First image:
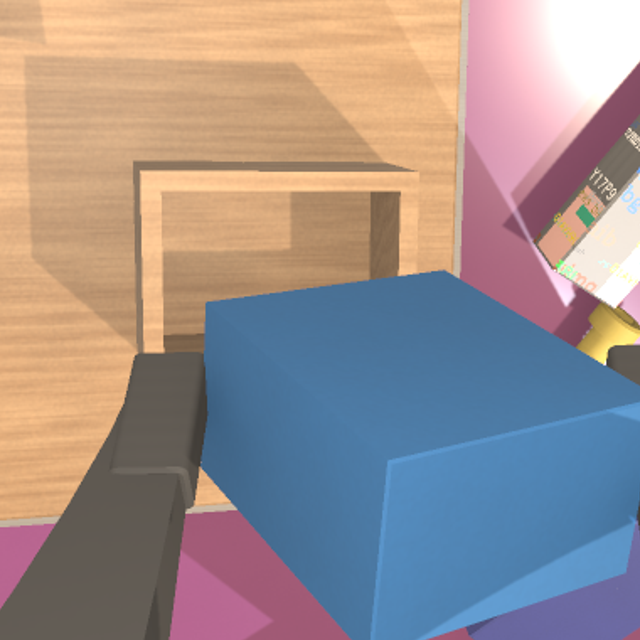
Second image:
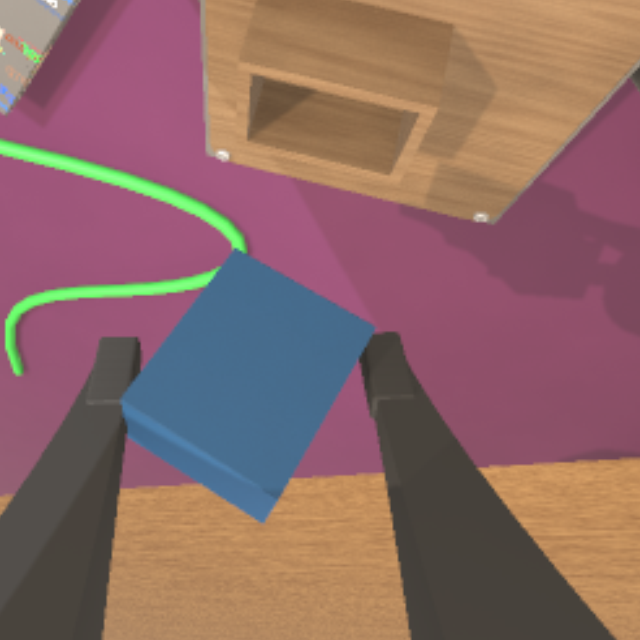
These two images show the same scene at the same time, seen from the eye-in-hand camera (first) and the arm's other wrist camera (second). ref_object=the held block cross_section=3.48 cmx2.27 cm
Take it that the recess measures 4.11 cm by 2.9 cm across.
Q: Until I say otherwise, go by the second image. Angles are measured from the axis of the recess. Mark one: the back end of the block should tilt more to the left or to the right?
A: right
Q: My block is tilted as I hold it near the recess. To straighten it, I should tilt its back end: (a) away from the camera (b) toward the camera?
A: a
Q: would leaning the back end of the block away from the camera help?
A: yes
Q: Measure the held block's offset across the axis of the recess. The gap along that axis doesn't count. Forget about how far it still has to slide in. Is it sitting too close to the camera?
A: Yes
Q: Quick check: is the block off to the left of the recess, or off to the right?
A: It's off to the right.
